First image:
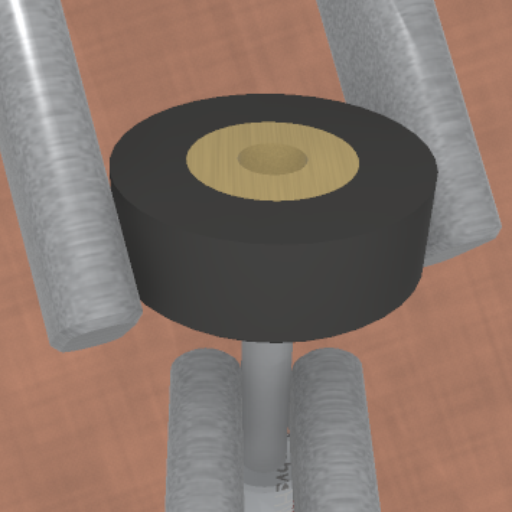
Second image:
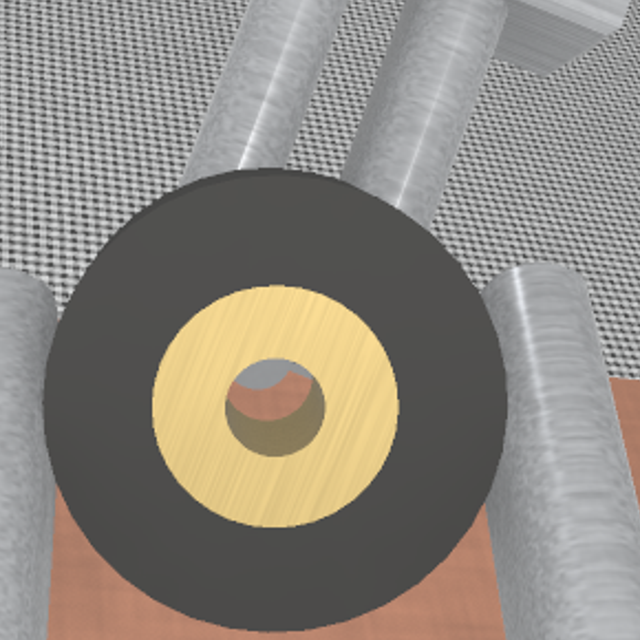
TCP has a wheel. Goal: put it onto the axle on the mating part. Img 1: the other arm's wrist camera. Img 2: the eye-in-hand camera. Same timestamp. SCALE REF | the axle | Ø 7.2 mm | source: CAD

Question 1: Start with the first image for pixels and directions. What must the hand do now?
It's lined up and straight, so push it straight on.
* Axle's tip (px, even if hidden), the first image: (267, 326)
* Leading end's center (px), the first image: (268, 253)
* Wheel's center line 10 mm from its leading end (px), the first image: (271, 185)
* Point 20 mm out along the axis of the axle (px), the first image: (272, 199)
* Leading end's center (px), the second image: (267, 376)
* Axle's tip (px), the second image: (257, 355)
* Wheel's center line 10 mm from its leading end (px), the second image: (272, 398)
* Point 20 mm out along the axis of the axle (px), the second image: (267, 396)
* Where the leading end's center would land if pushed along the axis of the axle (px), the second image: (261, 352)
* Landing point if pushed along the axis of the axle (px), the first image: (266, 328)
